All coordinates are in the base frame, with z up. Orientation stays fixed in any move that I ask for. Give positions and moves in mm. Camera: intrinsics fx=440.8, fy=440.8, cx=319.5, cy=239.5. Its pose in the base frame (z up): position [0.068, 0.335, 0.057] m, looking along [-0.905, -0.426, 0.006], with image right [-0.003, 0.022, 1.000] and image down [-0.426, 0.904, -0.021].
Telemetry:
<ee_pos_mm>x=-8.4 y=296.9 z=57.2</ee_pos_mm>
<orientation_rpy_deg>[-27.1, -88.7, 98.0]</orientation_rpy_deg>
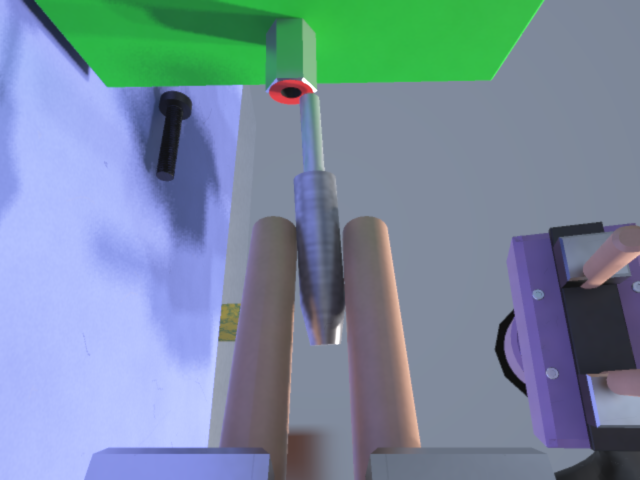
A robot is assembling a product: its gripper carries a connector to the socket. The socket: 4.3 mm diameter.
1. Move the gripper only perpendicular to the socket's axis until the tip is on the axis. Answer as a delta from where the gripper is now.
x=-0.2 y=0.0 z=-3.6
